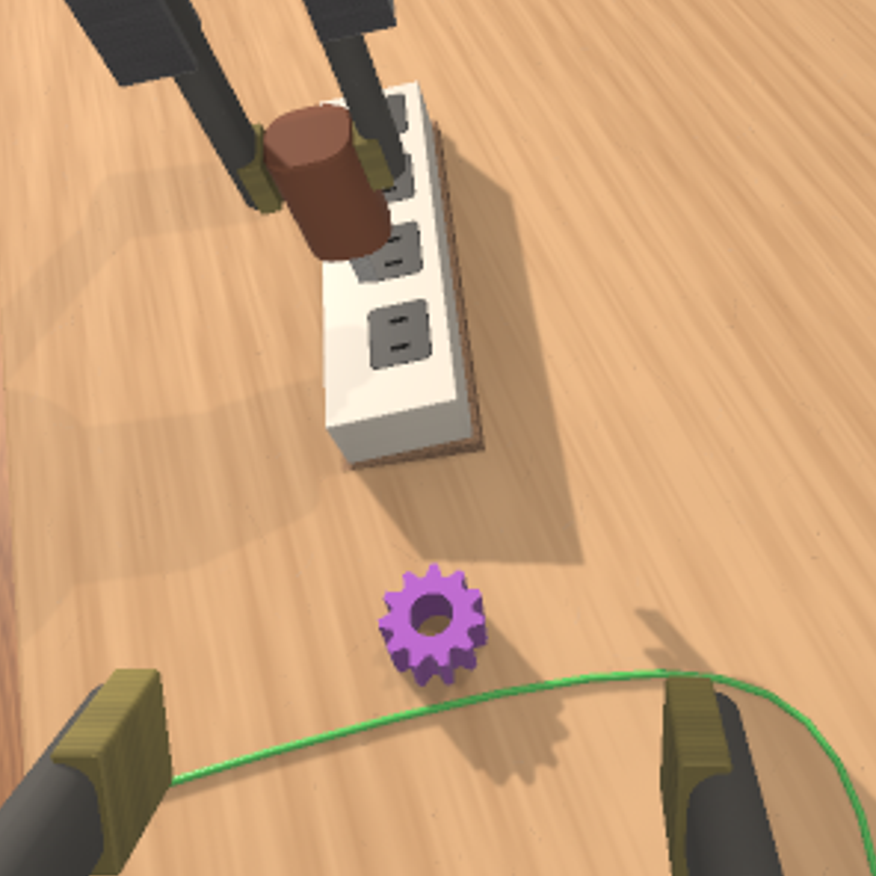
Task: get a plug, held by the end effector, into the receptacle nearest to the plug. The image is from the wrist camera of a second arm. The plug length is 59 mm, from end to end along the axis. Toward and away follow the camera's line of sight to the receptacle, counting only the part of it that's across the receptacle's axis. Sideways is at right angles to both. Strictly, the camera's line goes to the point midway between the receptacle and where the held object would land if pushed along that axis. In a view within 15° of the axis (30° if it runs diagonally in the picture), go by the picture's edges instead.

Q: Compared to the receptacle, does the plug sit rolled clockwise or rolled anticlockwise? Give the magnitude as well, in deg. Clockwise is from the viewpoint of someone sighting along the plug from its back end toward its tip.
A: 0.0°
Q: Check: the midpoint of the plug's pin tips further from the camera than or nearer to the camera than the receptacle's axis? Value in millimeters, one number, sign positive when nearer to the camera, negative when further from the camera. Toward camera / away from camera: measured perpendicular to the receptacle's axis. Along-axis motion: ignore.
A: 0
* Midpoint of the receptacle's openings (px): (399, 333)
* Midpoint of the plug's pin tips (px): (368, 266)
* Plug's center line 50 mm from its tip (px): (317, 157)
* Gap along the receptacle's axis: 38 mm
